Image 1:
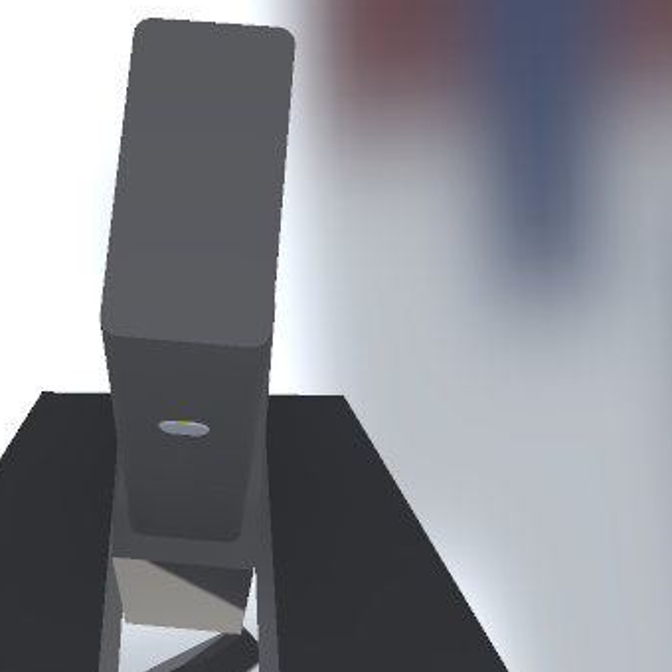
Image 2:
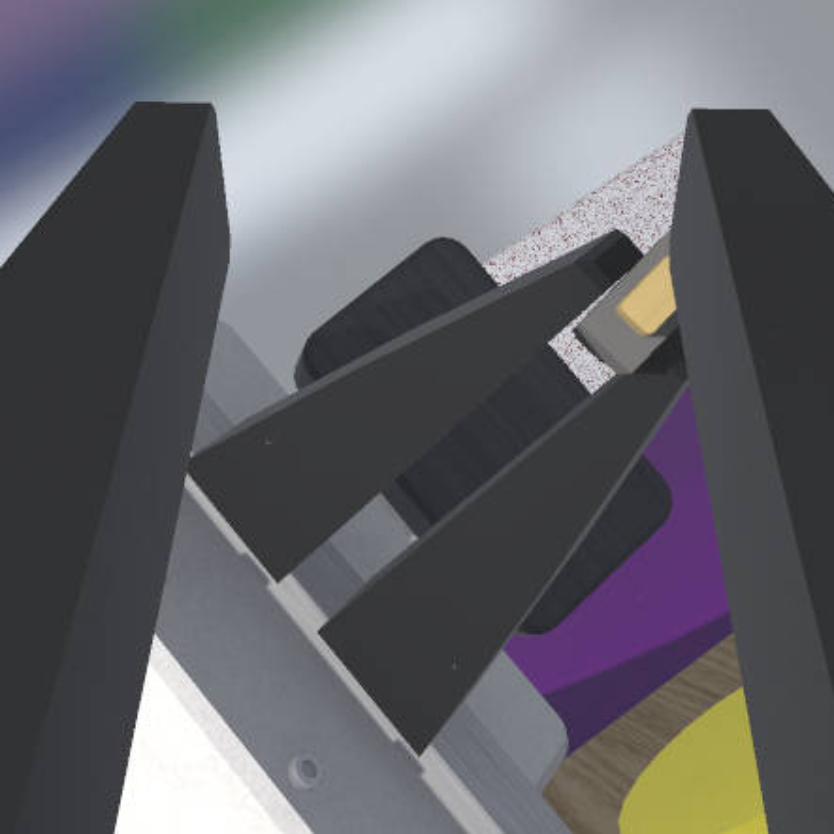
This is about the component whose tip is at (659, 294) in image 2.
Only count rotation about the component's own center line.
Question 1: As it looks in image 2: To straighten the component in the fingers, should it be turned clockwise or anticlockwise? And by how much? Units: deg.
4° clockwise
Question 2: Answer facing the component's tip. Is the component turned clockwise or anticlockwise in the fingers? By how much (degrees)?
4° anticlockwise
